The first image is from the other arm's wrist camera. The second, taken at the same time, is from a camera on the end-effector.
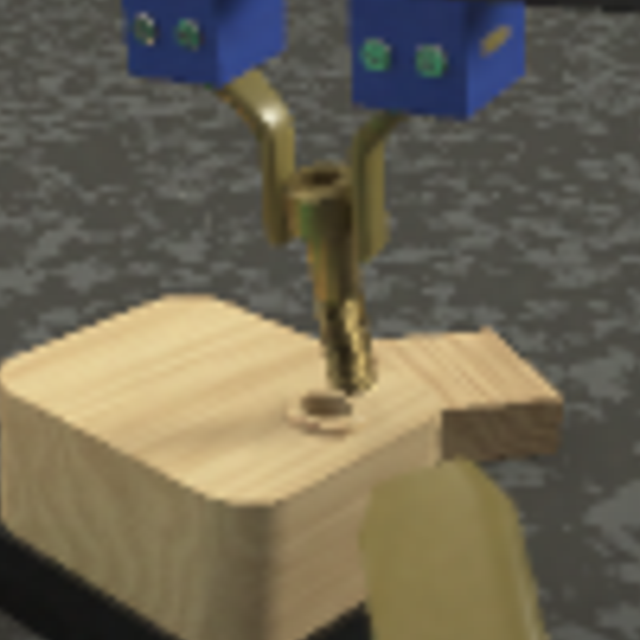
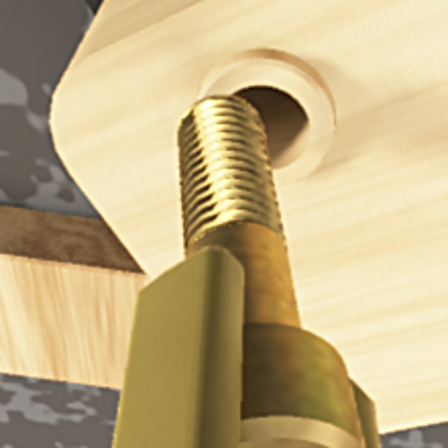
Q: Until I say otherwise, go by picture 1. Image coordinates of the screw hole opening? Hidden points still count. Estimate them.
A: (325, 406)
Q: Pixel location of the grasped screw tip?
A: (352, 383)
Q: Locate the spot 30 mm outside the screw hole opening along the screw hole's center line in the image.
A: (336, 239)
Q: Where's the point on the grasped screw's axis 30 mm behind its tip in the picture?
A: (327, 222)
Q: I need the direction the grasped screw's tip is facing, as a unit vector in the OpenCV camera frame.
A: [0.22, 0.89, 0.39]
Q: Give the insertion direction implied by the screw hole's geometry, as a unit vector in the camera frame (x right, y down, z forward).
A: [0.02, 0.94, 0.35]
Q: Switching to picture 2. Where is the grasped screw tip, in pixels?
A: (220, 133)
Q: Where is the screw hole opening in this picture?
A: (263, 129)
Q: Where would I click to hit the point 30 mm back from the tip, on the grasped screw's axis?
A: (252, 390)
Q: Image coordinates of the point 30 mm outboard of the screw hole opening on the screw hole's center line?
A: (217, 364)
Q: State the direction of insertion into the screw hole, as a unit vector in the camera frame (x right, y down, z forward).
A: [0.11, -0.77, 0.62]
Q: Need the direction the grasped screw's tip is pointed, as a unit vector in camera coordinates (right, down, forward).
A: [-0.11, -0.77, 0.63]
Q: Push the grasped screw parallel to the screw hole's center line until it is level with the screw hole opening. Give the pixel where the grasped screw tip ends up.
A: (228, 103)
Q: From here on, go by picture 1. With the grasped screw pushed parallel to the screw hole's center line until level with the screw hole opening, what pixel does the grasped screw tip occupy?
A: (350, 410)
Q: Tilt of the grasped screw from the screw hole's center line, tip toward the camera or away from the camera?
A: away
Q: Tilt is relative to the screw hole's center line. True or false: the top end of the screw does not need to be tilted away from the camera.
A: False
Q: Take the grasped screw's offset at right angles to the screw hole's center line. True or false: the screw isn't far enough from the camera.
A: True
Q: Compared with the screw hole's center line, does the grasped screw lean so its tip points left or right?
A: right
